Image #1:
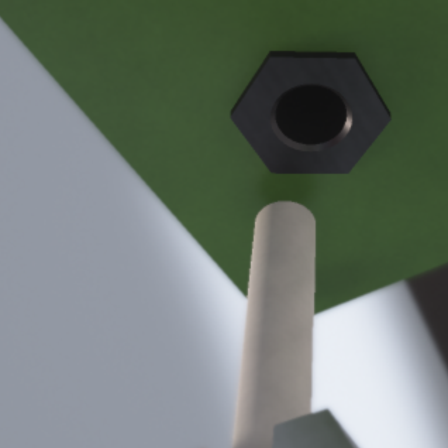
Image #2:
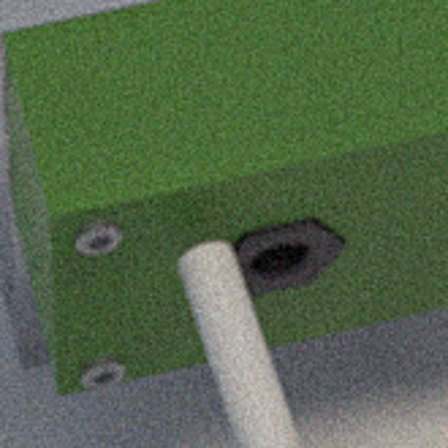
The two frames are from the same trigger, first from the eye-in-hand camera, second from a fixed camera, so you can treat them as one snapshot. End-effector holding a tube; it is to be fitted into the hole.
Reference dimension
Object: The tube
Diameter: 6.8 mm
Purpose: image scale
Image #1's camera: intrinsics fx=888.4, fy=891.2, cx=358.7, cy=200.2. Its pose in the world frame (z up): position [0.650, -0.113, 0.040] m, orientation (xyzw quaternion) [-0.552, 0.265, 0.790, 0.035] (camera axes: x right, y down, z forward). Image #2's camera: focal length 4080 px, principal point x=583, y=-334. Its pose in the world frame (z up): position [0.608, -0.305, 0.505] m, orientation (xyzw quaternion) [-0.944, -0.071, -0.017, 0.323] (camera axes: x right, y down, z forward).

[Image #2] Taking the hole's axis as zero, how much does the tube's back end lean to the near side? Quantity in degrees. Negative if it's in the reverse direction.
0

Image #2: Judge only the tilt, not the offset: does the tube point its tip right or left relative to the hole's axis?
left

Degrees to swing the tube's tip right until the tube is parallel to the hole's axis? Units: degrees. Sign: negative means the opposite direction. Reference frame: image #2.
+3

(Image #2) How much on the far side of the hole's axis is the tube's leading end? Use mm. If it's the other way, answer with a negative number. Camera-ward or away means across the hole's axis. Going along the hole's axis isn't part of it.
-10.2
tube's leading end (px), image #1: x=285, y=225
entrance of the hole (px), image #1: x=311, y=118
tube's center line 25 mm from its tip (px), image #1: x=274, y=401
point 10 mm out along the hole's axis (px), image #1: x=313, y=178
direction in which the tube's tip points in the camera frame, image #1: [-0.03, -0.61, 0.79]
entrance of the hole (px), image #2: x=280, y=261
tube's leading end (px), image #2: x=205, y=258
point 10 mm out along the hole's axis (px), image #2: x=301, y=332
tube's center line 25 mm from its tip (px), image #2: x=267, y=438
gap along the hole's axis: 2.1 mm
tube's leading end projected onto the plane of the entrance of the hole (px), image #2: x=200, y=243
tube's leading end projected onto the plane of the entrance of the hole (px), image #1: x=285, y=212
